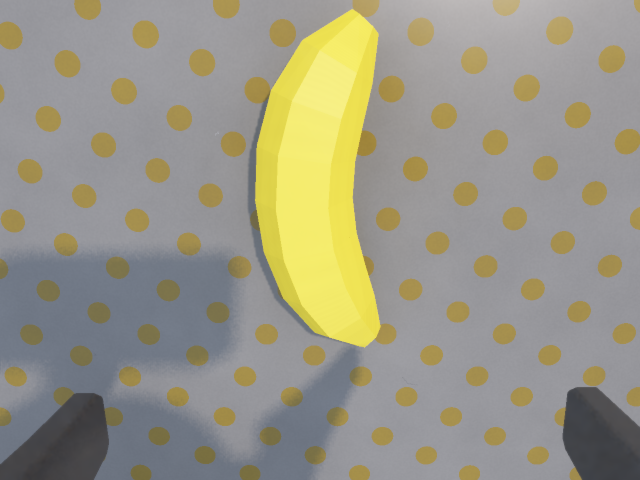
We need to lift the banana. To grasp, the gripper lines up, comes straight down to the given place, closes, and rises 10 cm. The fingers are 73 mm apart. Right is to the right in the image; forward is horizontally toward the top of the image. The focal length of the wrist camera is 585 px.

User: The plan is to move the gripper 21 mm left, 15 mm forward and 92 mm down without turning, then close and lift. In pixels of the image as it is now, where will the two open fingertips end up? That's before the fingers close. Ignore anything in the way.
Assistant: (142, 199) and (382, 194)

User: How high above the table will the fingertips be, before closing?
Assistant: 11 mm

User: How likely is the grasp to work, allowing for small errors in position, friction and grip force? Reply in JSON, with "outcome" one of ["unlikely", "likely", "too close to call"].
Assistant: {"outcome": "too close to call"}
